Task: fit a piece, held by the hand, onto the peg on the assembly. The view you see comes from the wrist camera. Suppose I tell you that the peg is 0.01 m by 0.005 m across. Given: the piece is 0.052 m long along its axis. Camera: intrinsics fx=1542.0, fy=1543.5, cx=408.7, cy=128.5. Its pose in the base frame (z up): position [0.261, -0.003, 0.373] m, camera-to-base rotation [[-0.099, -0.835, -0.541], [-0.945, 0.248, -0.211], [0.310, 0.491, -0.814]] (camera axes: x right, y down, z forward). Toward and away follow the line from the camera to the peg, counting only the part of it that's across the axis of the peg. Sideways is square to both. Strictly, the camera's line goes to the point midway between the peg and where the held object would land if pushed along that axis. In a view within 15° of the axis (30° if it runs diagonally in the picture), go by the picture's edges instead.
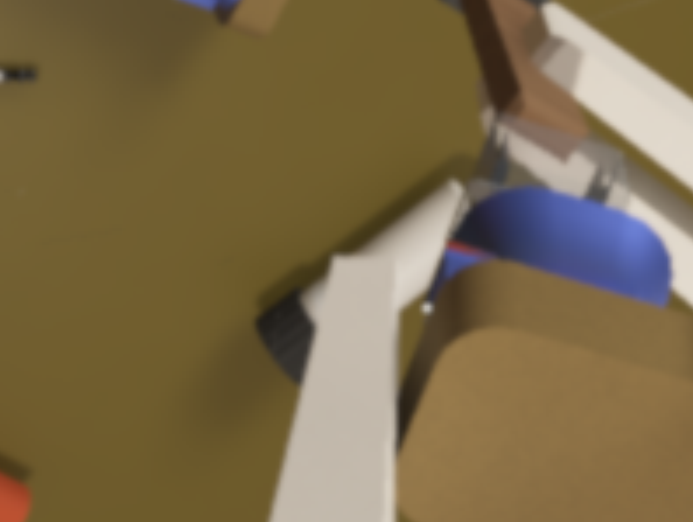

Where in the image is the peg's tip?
[545, 131]
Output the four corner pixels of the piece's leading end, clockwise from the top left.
[496, 110], [622, 149], [590, 221], [467, 184]
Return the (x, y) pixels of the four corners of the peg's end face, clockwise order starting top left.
[525, 106], [576, 138], [564, 155], [513, 123]
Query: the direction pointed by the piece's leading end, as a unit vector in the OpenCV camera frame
[0.02, -0.44, 0.90]
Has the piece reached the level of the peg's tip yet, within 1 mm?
No
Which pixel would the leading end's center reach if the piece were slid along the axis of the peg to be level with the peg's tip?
[528, 124]
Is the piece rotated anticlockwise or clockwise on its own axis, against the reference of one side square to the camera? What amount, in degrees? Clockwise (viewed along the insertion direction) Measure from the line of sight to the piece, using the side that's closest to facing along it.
26.4 degrees clockwise
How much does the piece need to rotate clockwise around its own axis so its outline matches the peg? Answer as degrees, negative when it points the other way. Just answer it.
15.6
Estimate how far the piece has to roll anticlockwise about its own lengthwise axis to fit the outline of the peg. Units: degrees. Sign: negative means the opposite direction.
-15.6
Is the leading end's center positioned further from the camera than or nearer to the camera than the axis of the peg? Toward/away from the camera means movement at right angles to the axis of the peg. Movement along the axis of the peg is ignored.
Nearer
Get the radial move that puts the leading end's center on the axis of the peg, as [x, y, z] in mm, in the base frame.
[-1.2, -1.7, 0.6]
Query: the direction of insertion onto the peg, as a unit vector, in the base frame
[-0.17, -0.23, -0.96]
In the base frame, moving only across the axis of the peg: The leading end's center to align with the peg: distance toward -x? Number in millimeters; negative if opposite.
1
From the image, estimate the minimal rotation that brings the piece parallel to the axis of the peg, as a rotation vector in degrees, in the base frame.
[5, 2, -1]
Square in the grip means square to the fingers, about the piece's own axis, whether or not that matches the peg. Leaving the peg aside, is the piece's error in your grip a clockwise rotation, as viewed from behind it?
Yes
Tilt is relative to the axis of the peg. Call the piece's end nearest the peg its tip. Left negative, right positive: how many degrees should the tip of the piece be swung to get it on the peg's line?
-6.0°
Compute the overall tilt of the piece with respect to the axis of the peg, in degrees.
6.1
